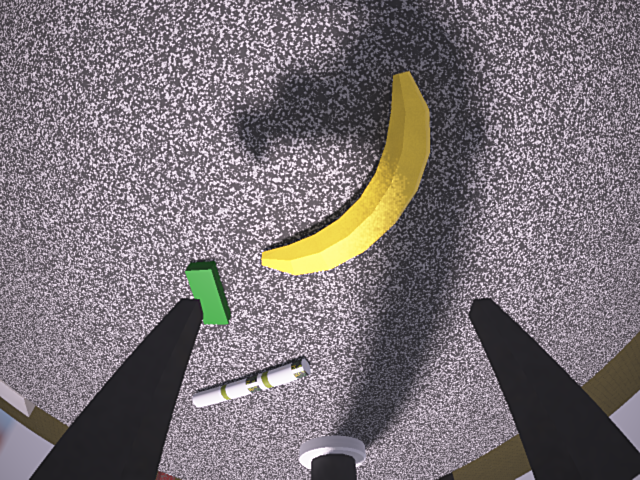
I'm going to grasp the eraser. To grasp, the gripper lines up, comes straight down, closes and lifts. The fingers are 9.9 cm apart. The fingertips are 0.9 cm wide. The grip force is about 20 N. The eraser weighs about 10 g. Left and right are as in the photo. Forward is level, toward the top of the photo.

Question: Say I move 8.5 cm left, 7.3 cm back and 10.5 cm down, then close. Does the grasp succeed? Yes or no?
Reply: Yes

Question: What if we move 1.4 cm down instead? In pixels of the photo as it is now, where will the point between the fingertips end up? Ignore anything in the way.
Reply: (338, 287)

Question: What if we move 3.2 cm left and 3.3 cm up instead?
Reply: (230, 385)

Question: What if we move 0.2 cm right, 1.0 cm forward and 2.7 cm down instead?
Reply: (341, 246)

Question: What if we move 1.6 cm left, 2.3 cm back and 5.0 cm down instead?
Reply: (302, 279)

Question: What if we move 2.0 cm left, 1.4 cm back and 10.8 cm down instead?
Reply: (298, 217)

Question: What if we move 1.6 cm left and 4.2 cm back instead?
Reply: (299, 383)

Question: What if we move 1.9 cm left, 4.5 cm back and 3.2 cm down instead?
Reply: (295, 336)

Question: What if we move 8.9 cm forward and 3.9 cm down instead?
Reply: (338, 39)
